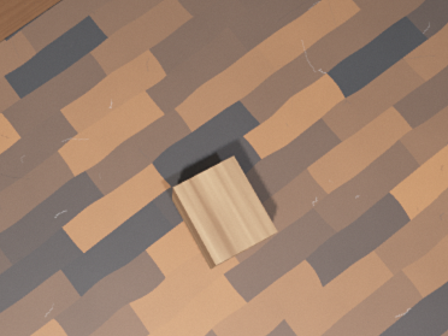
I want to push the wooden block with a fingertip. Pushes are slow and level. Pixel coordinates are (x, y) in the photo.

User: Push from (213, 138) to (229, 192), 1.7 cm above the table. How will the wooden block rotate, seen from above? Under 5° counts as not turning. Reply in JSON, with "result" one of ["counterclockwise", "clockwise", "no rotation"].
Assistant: {"result": "clockwise"}
